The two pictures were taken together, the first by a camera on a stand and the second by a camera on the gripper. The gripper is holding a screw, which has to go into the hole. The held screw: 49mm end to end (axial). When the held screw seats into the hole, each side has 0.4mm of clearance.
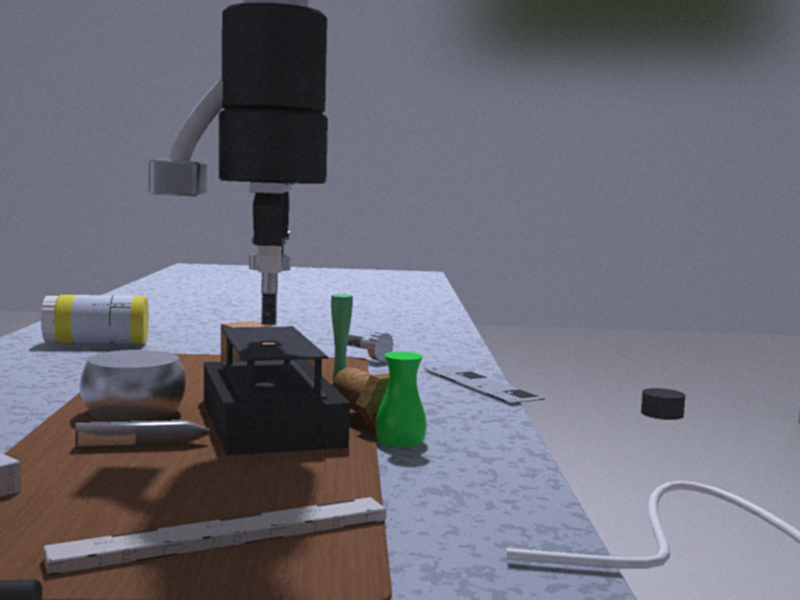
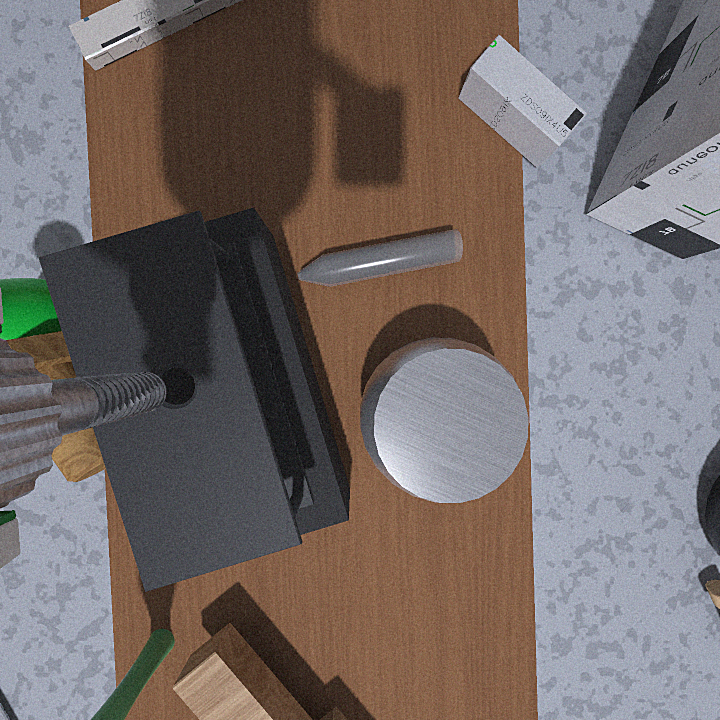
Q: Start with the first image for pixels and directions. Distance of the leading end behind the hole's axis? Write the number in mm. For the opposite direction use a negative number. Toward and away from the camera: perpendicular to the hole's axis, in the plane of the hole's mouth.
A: 0.1
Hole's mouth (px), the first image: [268, 342]
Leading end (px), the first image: [268, 324]
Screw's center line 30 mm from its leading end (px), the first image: [269, 282]
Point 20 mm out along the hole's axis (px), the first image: [268, 314]
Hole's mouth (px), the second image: [174, 386]
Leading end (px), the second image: [147, 391]
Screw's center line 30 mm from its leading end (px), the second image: [35, 411]
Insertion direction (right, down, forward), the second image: [-0.01, -0.02, 1.00]
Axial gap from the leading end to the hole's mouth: 12.7 mm
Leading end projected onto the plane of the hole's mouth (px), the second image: [174, 386]
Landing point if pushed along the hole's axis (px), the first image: [268, 342]
